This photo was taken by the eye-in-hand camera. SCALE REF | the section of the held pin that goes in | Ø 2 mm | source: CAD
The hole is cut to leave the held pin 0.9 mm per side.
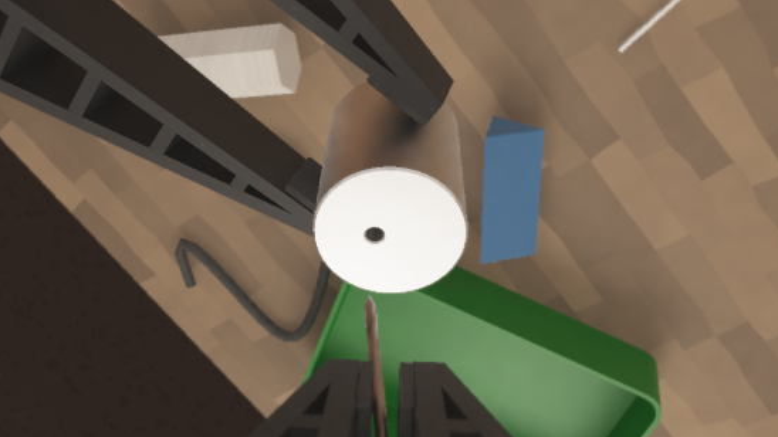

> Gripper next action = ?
Swing the held pin's tail end 5.6 degrees left, pivoting on its leading end. Move the held pin 8 mm away from the camera. Then guide it straight in.

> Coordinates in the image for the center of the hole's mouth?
(374, 235)

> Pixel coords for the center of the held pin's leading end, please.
(369, 295)

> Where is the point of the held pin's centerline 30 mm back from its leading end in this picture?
(381, 431)

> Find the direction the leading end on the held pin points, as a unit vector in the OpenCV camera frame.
[-0.08, -0.59, 0.81]

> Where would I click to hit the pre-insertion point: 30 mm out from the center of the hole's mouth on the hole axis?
(368, 336)

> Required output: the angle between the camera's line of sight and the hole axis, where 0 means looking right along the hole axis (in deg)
36.3 degrees

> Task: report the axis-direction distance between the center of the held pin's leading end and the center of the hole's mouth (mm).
28 mm

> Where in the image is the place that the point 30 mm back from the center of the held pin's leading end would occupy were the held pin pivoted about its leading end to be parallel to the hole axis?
(360, 432)

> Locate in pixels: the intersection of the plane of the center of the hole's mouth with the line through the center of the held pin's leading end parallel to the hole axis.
(374, 204)
